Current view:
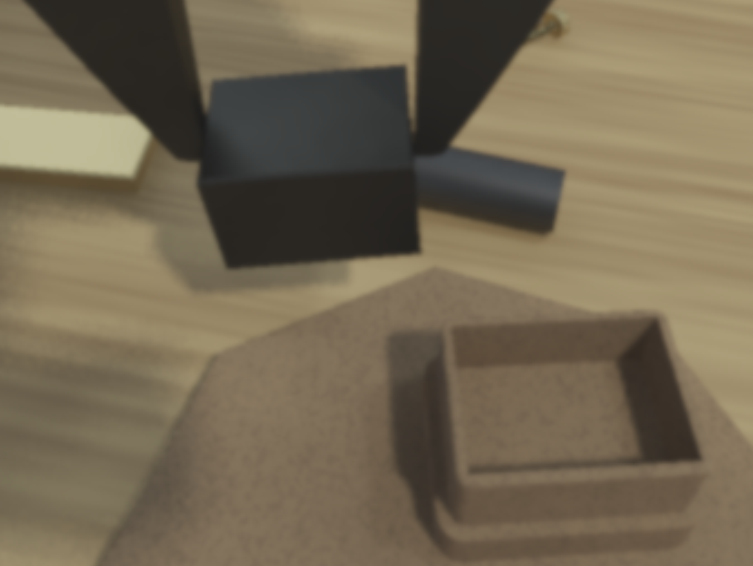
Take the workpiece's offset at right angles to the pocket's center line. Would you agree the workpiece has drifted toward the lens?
No

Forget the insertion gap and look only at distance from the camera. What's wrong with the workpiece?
Too far from the camera.

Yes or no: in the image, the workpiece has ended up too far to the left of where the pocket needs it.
Yes

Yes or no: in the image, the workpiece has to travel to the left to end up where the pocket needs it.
No

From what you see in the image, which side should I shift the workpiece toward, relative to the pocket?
The right

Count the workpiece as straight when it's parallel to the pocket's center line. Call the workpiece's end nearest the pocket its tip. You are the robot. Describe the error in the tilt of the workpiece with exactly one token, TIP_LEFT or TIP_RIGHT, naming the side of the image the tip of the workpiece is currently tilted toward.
TIP_RIGHT
